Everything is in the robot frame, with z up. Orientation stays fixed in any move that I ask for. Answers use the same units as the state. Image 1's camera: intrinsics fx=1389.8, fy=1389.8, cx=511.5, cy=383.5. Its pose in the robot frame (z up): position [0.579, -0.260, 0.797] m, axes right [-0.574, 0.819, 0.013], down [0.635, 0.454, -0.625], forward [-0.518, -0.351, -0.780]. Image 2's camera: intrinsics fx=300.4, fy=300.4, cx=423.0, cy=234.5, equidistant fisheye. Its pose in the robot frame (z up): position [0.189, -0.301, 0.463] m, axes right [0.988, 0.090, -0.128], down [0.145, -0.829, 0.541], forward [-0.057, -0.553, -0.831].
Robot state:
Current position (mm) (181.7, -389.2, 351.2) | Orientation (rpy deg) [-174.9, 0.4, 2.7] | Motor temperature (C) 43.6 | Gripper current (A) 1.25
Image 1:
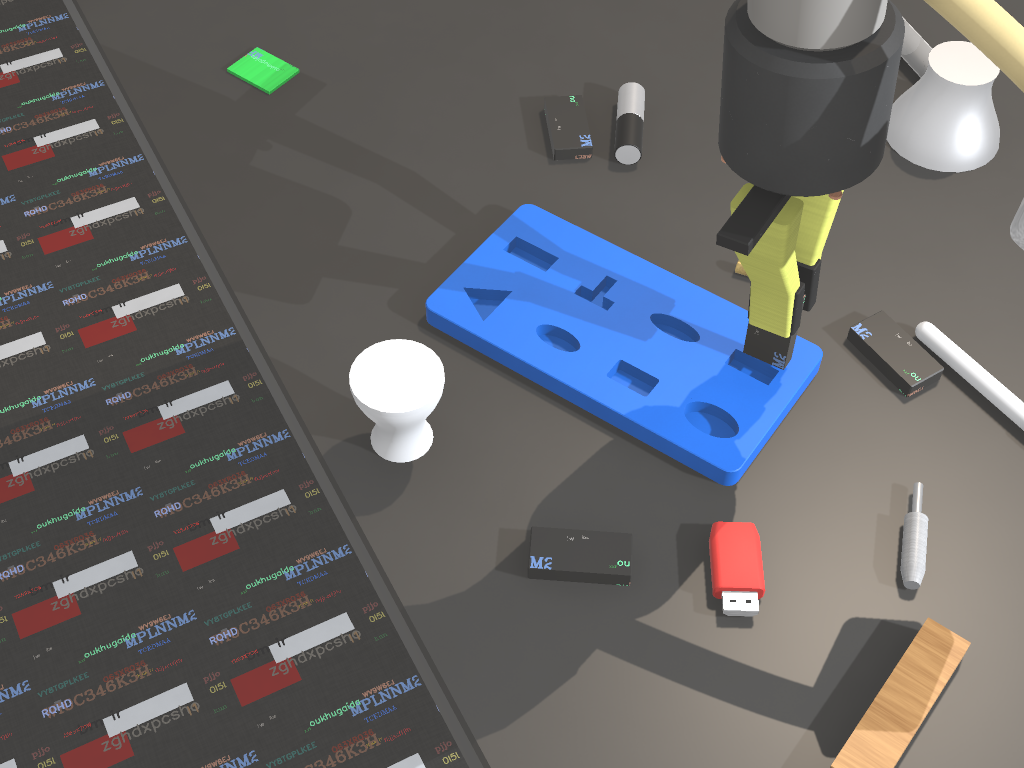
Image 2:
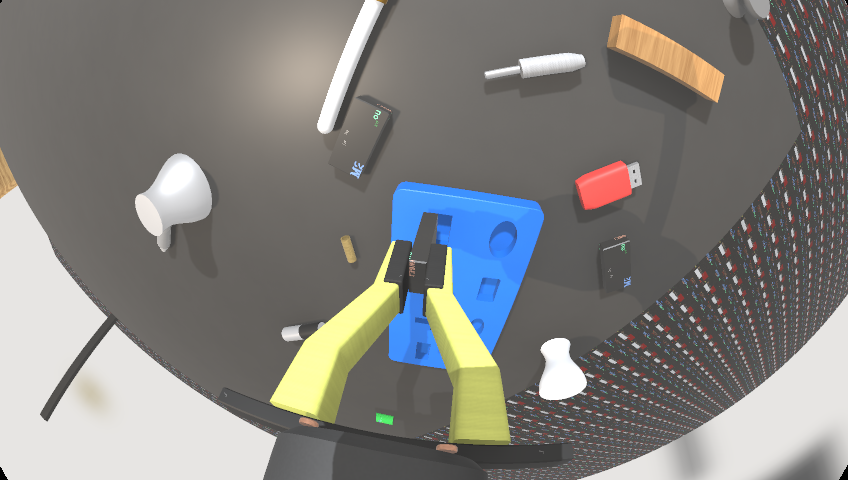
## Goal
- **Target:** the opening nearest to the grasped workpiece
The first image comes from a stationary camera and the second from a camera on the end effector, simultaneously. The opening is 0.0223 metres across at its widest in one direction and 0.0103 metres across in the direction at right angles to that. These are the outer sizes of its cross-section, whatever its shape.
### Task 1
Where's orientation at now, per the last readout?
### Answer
[-174.9, 0.4, 2.7]
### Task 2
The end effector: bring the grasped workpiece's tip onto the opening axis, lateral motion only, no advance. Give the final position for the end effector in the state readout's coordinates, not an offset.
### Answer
(188.1, -392.7, 351.2)
